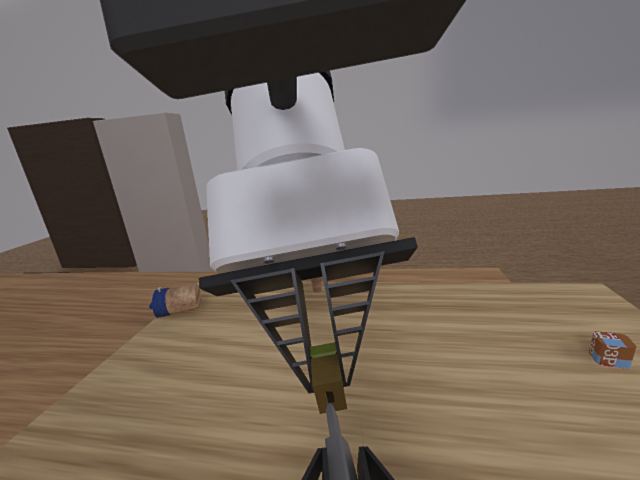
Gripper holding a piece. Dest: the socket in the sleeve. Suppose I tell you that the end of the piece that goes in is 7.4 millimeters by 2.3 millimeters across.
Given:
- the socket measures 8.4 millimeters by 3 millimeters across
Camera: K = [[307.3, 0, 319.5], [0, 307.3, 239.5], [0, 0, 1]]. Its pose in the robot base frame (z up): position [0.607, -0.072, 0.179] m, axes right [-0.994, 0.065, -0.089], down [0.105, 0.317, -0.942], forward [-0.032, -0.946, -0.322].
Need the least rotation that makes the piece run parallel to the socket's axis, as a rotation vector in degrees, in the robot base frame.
[4, 0, -3]

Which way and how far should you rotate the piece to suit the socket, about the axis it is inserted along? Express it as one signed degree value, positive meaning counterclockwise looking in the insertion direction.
-15°

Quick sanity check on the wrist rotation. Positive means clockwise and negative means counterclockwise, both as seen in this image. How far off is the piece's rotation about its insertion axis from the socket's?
-15°

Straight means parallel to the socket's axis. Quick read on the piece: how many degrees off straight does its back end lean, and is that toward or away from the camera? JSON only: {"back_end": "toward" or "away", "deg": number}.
{"back_end": "away", "deg": 4}

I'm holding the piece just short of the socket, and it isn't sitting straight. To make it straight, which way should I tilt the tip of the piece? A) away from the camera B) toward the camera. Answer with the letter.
A

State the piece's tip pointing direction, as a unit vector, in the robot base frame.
[0.05, -0.98, 0.17]

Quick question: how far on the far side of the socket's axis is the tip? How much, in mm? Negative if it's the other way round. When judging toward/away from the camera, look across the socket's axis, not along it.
-6.0

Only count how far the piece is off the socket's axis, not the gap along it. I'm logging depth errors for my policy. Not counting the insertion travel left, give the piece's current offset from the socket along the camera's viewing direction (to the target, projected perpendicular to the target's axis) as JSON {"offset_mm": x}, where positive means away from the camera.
{"offset_mm": -6.0}

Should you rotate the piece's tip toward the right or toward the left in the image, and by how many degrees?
Toward the right, 3°

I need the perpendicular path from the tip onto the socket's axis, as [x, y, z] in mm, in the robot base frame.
[-0.3, -0.7, -6.0]

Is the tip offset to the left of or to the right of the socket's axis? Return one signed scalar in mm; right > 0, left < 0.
-0.2

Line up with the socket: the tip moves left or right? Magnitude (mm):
0.2 mm right

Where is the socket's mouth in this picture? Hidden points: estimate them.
(330,397)

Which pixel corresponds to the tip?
(330,405)

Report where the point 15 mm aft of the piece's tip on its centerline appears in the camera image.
(337,445)

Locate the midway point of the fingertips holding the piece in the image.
(342,458)

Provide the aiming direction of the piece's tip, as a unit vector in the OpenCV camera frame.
[-0.13, -0.47, 0.87]

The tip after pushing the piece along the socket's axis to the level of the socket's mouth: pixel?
(328,388)
